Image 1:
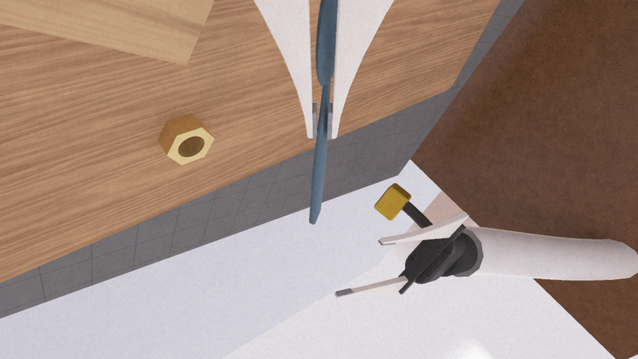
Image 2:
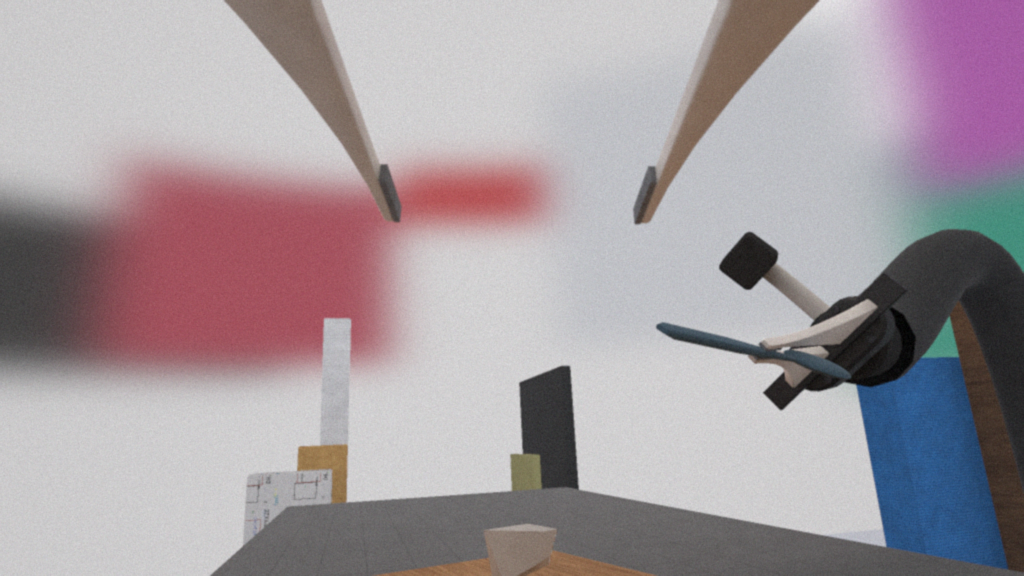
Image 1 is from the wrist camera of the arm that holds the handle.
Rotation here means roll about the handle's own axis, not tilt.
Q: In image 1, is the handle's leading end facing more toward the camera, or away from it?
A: away

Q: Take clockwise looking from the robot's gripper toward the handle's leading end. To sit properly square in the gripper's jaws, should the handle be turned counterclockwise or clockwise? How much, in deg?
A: 17° counterclockwise

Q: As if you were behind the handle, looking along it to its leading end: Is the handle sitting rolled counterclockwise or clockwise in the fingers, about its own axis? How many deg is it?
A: 17° clockwise
